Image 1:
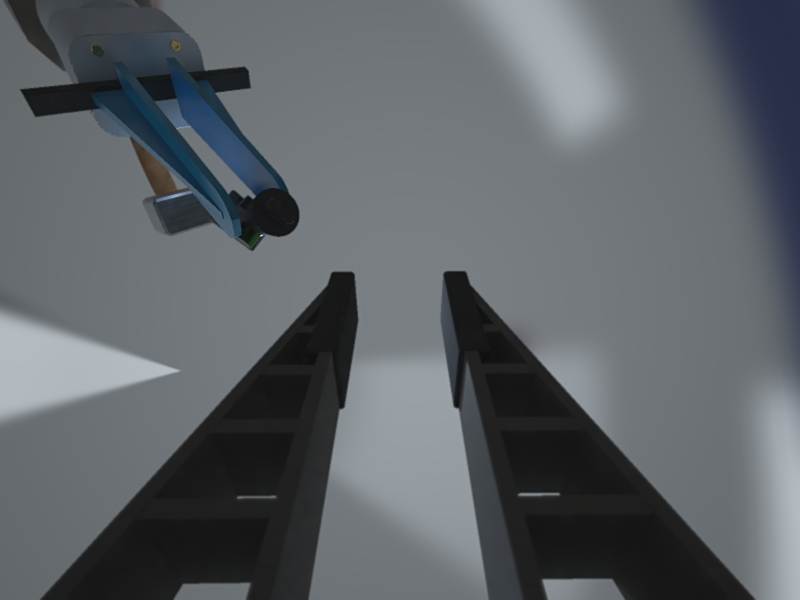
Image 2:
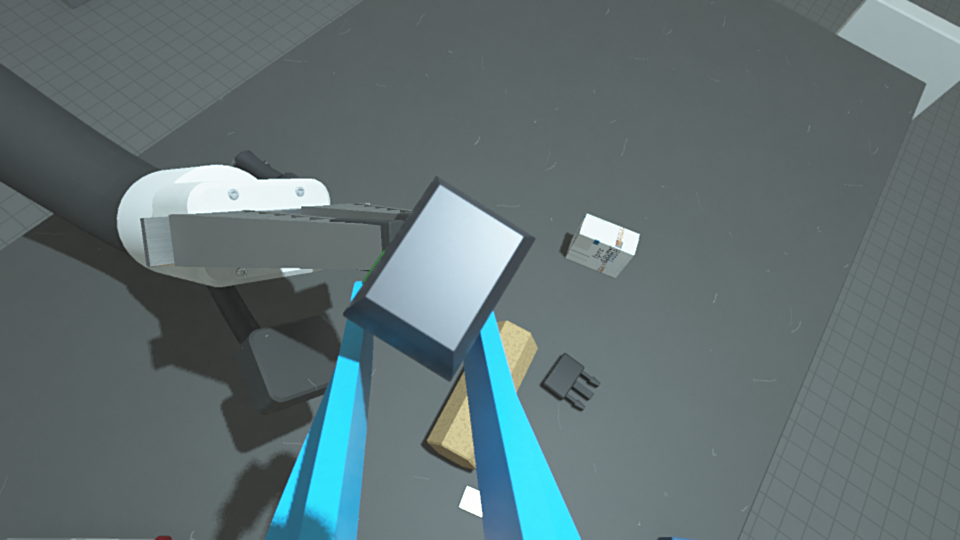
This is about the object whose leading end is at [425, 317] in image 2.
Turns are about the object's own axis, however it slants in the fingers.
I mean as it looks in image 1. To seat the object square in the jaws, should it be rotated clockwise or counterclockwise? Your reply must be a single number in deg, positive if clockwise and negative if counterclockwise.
+32
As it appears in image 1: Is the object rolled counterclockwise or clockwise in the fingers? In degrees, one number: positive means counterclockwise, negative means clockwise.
+32
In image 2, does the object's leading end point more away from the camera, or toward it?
away
